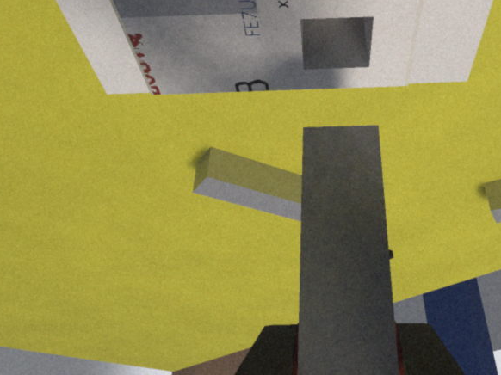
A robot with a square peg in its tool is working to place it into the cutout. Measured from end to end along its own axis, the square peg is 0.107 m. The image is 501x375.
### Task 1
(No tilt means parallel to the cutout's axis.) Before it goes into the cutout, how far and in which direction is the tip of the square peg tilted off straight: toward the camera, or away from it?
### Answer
3° toward the camera
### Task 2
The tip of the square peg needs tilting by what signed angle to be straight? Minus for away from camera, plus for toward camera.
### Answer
-3°
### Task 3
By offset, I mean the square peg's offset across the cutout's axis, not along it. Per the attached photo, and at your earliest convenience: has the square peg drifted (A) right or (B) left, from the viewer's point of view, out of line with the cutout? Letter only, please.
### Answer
B
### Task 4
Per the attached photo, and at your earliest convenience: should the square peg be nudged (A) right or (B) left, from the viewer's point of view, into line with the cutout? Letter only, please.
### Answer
A
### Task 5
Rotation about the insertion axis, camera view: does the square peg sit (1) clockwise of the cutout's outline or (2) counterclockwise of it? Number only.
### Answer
2
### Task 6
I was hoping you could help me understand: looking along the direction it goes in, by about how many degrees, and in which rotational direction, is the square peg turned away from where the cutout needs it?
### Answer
2° counterclockwise
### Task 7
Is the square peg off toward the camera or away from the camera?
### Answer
away from the camera
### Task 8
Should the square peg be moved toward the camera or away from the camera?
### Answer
toward the camera
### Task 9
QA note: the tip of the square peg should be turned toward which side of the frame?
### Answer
Left
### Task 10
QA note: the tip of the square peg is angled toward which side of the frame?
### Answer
Right
